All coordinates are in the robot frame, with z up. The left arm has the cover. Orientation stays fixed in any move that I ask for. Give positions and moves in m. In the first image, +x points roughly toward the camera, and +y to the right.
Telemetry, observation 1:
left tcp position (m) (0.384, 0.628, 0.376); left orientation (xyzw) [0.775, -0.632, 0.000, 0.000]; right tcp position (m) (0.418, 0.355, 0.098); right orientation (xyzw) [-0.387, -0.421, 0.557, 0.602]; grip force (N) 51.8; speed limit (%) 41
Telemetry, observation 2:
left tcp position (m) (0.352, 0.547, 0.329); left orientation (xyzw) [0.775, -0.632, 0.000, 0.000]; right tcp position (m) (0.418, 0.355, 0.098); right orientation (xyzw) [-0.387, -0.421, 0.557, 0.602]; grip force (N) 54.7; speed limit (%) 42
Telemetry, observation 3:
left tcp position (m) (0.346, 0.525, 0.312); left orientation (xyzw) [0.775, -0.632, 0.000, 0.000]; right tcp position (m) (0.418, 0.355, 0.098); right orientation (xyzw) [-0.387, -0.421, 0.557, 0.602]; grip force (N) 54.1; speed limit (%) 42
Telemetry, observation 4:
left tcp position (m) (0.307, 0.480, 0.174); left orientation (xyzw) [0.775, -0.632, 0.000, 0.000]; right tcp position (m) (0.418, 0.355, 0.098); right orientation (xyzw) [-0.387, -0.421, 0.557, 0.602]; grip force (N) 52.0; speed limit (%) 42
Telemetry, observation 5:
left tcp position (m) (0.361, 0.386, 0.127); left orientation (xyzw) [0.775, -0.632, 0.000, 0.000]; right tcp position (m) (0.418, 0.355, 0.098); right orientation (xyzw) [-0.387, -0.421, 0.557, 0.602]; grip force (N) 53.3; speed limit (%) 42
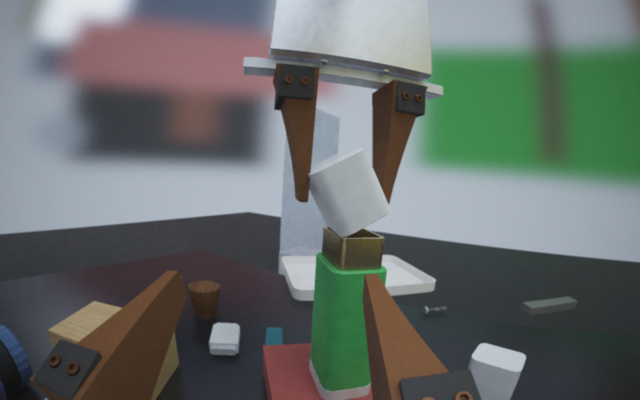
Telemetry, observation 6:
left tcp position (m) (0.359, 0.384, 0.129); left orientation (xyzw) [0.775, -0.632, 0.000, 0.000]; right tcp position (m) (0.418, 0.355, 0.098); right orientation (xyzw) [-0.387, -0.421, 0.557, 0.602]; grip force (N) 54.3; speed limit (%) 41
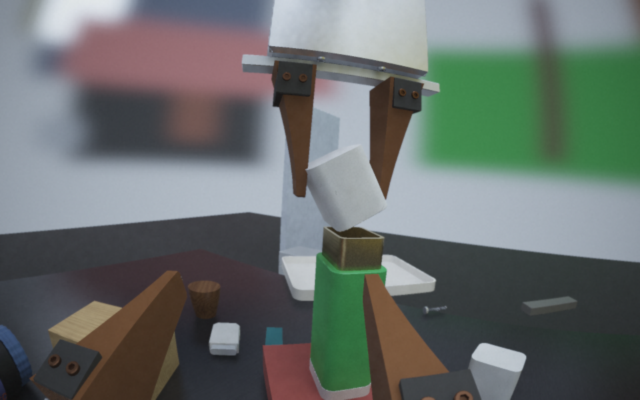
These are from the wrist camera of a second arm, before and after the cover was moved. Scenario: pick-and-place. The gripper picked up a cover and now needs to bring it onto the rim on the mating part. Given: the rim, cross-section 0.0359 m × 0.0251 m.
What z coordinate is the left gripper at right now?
0.129 m

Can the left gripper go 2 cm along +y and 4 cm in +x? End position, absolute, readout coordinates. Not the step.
(0.399, 0.404, 0.129)

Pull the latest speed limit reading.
41%

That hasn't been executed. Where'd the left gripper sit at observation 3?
(0.346, 0.525, 0.312)
